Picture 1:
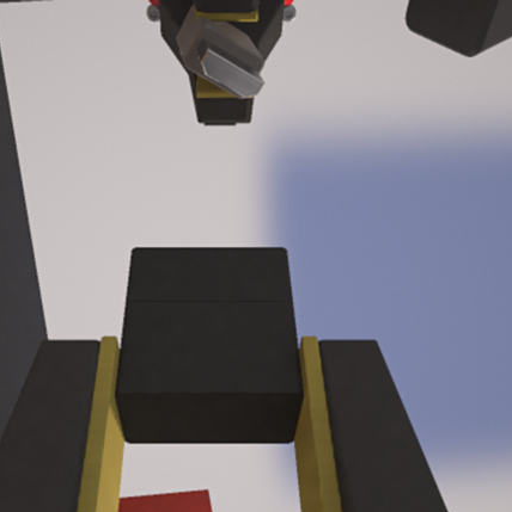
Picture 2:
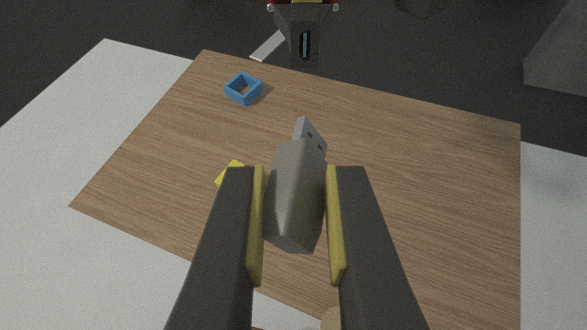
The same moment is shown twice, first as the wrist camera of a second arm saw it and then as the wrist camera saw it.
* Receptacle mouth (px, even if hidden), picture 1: (209,278)
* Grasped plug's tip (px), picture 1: (231,76)
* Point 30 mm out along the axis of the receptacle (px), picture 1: (209,156)
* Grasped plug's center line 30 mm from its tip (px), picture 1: (212,38)
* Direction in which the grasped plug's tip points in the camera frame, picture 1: [0.13, 0.65, -0.75]
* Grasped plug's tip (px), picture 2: (310,131)
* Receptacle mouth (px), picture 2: (304,46)
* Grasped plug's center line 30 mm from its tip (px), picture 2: (291,225)
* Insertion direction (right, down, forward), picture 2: [0.00, -0.78, 0.62]
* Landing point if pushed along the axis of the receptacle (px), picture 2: (305,36)
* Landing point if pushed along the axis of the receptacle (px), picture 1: (240,277)
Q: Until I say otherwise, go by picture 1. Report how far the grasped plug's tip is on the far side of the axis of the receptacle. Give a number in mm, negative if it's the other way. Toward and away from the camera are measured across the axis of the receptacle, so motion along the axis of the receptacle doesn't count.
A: 0
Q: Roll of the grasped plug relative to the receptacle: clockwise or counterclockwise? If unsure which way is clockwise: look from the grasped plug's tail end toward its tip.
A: Counterclockwise
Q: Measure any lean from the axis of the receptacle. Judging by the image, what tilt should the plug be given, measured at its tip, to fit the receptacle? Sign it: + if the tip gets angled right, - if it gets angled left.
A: -7.7°
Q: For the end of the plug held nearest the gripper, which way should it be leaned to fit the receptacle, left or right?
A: right
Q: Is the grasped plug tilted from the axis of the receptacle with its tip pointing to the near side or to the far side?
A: Near side
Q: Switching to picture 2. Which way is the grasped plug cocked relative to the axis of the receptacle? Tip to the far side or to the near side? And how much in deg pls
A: Near side, 6.6 degrees
